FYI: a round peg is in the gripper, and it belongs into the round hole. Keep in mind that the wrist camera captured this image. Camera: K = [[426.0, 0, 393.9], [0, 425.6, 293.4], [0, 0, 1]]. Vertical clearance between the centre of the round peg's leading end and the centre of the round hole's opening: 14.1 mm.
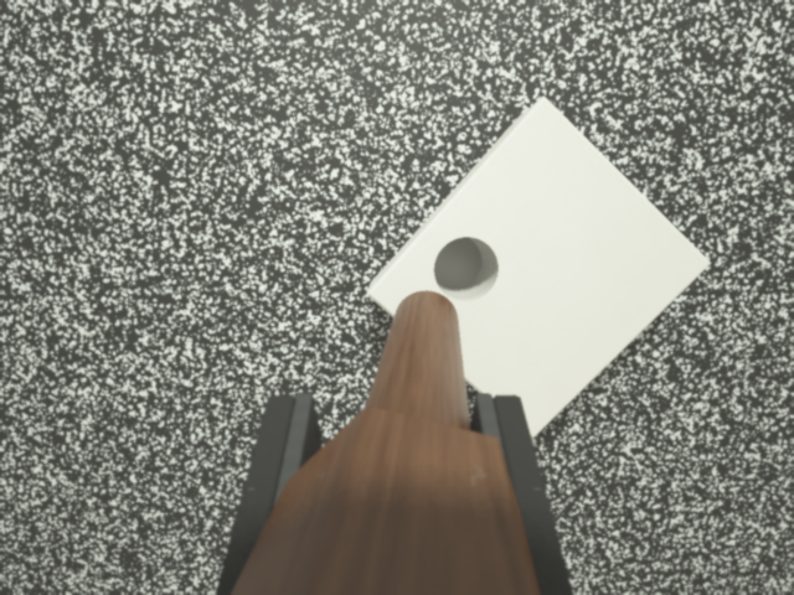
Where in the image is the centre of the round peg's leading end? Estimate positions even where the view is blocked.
(426, 318)

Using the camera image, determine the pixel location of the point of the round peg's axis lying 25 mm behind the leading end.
(422, 361)

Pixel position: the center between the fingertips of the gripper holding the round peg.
(394, 417)

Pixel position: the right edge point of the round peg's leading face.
(451, 319)

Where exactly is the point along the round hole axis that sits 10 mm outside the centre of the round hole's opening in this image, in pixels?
(472, 273)

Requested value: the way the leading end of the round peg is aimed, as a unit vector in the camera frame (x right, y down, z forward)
[0.11, -0.28, 0.95]

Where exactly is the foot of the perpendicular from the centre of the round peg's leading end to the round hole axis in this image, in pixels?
(475, 275)

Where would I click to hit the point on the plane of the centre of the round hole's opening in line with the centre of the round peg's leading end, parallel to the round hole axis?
(422, 308)

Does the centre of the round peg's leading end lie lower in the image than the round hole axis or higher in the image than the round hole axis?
lower

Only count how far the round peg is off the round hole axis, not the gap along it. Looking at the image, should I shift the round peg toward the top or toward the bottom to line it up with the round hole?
Shift it toward the top of the image.

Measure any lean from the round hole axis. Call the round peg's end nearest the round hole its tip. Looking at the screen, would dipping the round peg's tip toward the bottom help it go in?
Yes

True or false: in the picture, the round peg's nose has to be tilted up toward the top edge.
False

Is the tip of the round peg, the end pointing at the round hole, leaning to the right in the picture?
Yes

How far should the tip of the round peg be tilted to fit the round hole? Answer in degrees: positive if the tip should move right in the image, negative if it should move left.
-6°
